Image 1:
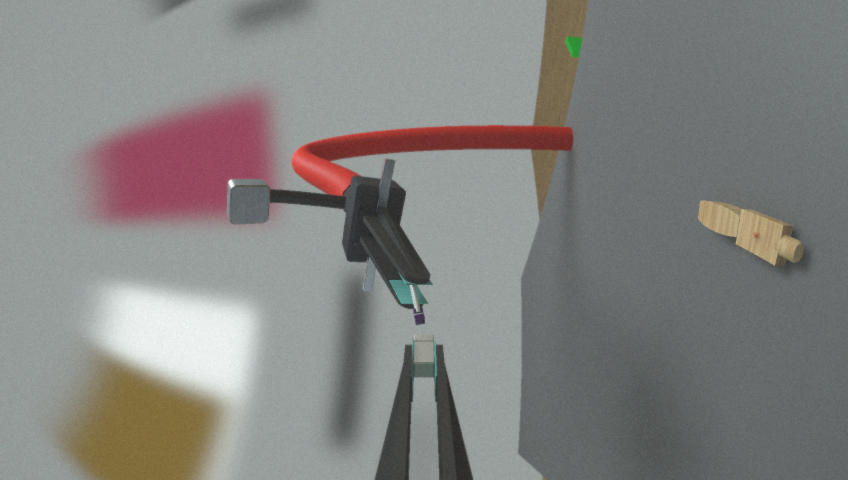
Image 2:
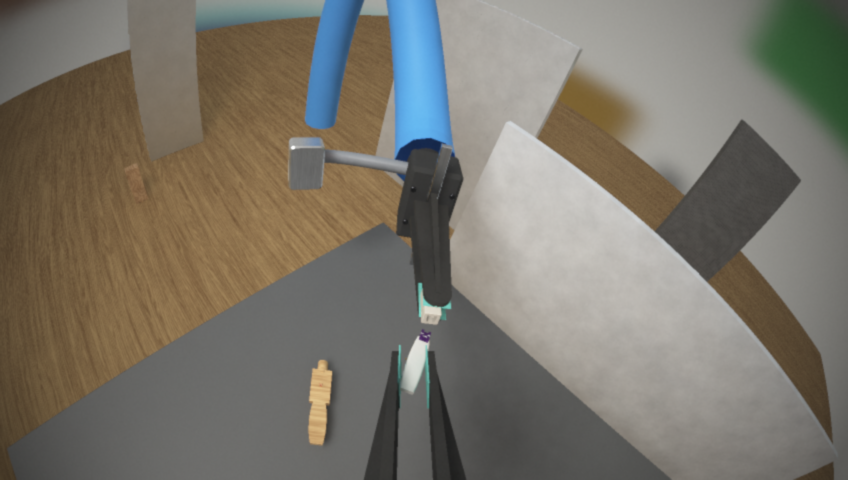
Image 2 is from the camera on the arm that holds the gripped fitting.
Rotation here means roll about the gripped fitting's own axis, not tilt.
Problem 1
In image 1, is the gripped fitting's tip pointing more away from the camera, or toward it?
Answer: Toward
